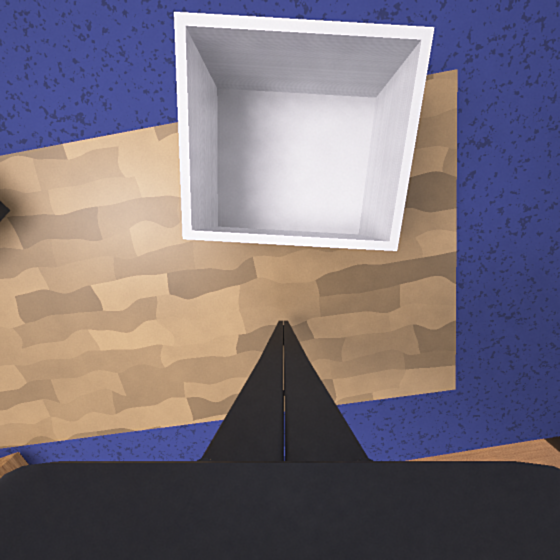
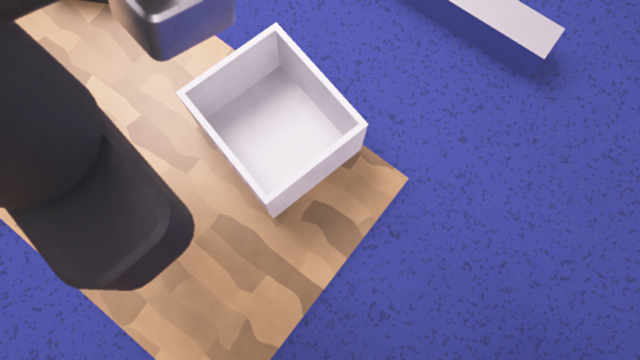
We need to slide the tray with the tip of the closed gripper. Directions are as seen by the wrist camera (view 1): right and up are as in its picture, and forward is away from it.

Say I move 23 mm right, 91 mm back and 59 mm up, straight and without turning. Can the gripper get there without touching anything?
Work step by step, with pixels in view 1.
Path of the gripper's tip: (283, 323) to (364, 181)
Height above the table: 10 mm to 84 mm
Nothing is in the way.
Answer: Yes

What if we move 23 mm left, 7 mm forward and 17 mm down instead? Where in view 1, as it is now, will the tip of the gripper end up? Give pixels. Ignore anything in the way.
(250, 346)
